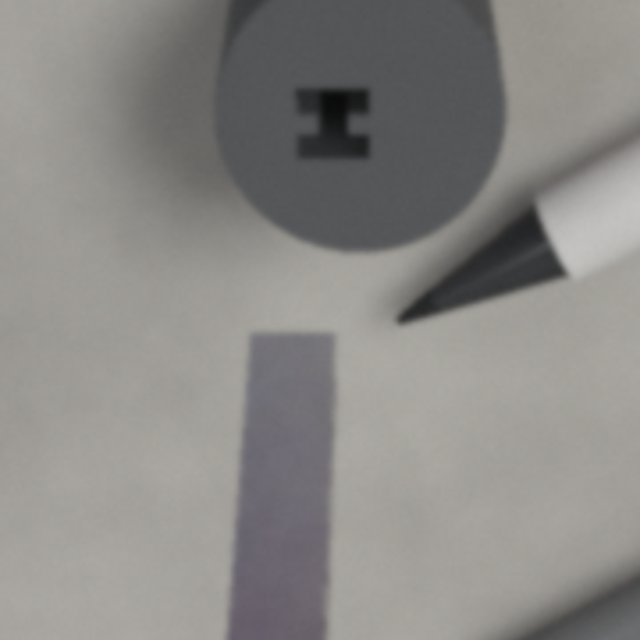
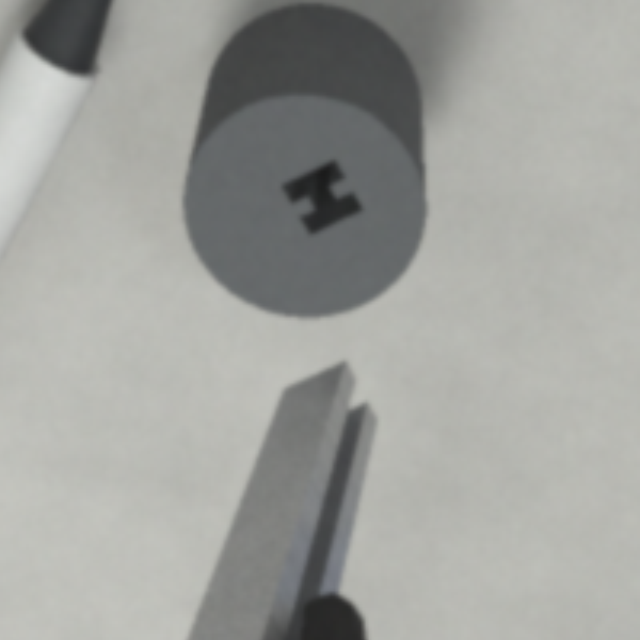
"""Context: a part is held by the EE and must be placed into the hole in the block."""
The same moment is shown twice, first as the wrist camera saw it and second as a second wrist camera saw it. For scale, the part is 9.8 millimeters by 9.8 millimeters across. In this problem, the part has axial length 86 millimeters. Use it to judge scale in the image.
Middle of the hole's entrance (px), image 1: [333, 124]
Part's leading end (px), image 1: [294, 364]
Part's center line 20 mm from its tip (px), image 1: [287, 490]
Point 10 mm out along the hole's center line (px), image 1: [332, 153]
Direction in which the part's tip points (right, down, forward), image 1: [0.02, -0.82, 0.57]
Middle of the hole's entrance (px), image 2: [322, 197]
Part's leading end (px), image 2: [330, 404]
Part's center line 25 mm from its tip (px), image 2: [308, 477]
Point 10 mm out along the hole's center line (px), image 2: [320, 224]
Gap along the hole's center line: 68 mm
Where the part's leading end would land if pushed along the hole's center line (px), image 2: [341, 188]
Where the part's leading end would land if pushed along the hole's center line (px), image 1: [307, 125]
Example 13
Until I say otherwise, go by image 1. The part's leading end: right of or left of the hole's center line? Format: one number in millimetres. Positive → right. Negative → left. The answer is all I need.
-4
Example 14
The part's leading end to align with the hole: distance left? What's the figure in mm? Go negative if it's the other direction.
-4
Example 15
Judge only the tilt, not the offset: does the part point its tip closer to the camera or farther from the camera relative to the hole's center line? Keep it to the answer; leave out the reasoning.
Closer
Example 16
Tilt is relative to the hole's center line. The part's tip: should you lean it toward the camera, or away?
away
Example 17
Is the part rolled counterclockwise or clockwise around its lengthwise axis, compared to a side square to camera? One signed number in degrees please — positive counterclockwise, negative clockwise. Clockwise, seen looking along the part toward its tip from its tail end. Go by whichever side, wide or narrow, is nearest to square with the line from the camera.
4
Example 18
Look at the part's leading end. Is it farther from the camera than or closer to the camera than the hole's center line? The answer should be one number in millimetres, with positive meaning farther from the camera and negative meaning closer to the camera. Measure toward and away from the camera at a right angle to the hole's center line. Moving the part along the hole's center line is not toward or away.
0
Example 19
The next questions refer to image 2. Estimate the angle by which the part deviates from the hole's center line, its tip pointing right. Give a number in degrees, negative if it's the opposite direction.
6
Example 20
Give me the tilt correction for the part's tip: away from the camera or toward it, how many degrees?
Toward the camera, 11°
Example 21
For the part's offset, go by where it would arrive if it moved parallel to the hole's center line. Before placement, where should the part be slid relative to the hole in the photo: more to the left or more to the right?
It should be slid more to the left.
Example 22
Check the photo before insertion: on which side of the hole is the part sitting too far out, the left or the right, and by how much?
The right, 3 mm
